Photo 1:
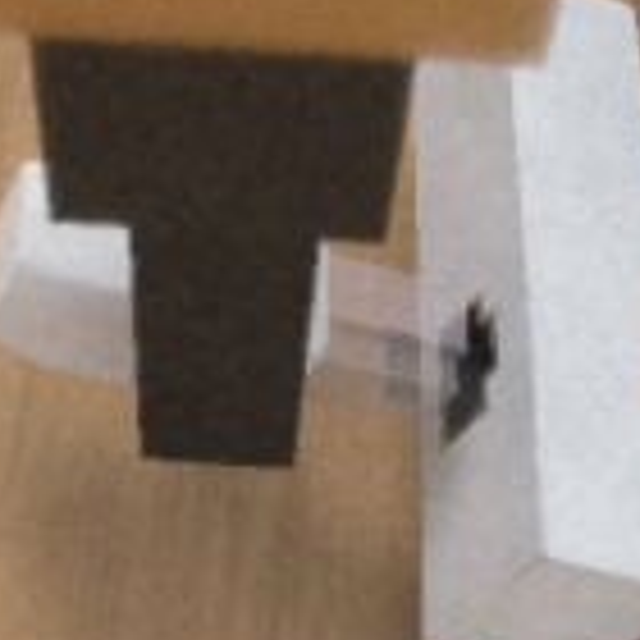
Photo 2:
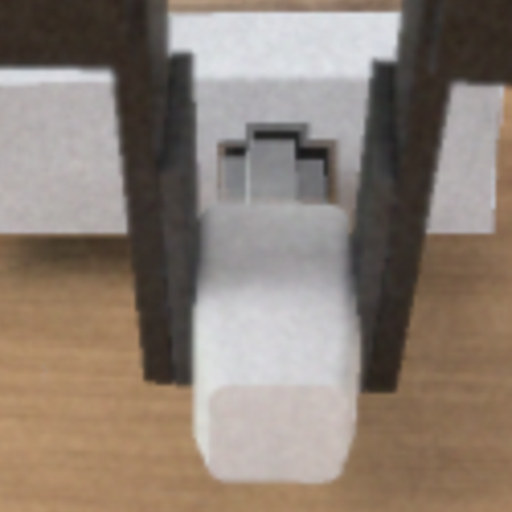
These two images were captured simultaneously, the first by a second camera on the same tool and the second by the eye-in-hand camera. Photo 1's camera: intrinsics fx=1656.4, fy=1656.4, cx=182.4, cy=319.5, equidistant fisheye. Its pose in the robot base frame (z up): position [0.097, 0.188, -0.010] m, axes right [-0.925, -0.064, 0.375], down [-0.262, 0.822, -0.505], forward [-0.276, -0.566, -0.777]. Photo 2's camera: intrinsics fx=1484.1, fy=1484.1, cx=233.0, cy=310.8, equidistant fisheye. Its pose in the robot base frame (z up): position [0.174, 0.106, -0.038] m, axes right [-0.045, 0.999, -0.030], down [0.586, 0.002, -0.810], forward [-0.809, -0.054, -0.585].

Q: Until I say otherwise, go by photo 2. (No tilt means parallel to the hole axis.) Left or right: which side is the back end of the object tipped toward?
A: Right
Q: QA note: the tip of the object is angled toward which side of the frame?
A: Left
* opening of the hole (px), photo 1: [462, 370]
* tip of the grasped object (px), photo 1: [439, 354]
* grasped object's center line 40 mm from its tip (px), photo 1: [34, 254]
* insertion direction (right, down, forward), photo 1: [0.92, 0.26, 0.28]
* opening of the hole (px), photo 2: [277, 173]
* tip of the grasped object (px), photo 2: [270, 183]
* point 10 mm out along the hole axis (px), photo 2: [275, 220]
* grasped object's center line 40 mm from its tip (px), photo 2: [276, 414]
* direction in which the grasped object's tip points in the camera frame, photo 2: [0.01, -0.59, 0.80]
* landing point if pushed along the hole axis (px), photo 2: [270, 170]
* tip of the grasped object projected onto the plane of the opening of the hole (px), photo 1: [463, 362]
